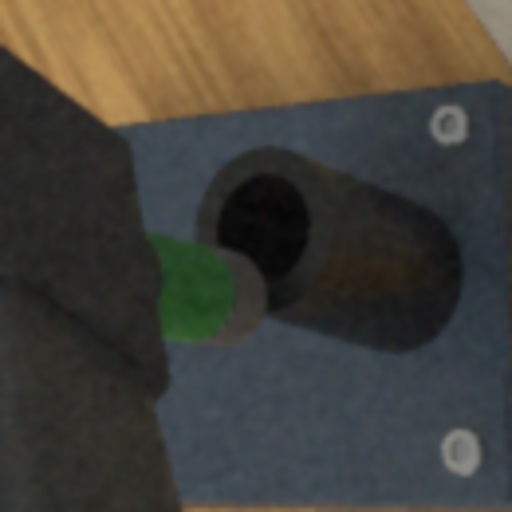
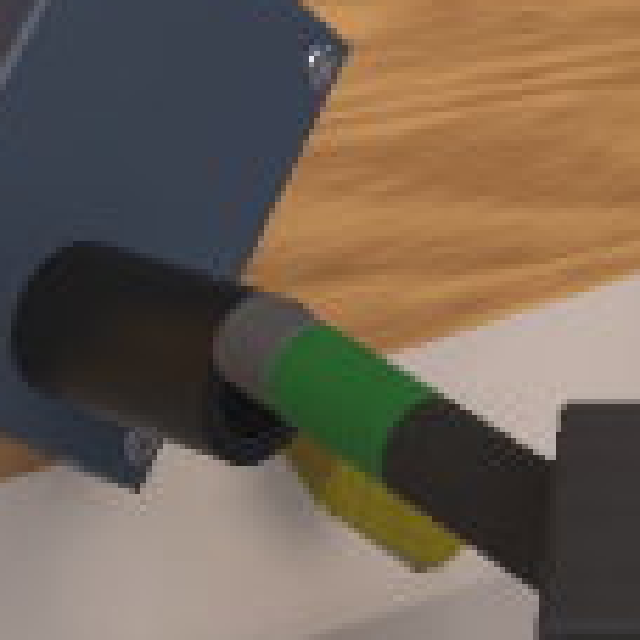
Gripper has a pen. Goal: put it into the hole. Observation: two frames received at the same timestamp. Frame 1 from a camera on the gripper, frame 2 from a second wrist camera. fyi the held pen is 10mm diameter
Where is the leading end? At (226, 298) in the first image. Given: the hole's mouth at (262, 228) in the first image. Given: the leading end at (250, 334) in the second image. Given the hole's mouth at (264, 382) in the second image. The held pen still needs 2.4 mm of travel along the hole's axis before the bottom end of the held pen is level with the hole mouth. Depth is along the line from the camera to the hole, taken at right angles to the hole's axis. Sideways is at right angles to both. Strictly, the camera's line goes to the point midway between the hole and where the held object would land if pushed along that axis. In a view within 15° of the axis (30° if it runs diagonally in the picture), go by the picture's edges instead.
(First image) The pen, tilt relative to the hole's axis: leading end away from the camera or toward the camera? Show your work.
If it were straight, the pen would be seen about 34° from end-on
It's seen about 22° from end-on
Its tail end leans 34 - 22 = 12° toward the camera, so its leading end points away from the camera
=> Away
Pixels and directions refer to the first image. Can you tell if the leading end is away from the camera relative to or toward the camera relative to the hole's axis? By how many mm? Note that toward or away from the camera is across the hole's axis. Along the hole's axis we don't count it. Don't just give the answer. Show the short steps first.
The first image: leading end at (226, 298), hole at (262, 228)
The second image: leading end at (250, 334), hole at (264, 382)
Let g be the gap along the axis, d the offset away from the first image's camera, and s the offset downward in the first image
s ≈ 8.3 mm
In the first image it looks 1.5 mm out along the axis: 0.56 g + 0.83 d - 0.03 s = 1.5
In the second image it looks -4.0 mm across the axis (down is positive): -0.9 d - 0.43 s = -4.0
Solving: g = 2.4 mm, d = 0.5 mm
=> Away, 0.5 mm
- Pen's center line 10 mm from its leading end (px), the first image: (189, 291)
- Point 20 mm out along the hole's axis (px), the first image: (157, 191)
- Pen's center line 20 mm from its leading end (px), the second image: (370, 412)
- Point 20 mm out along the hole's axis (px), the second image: (410, 431)
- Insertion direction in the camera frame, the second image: [-0.83, -0.15, 0.54]
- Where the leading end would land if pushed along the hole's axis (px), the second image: (233, 329)
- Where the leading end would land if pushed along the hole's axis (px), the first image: (238, 302)
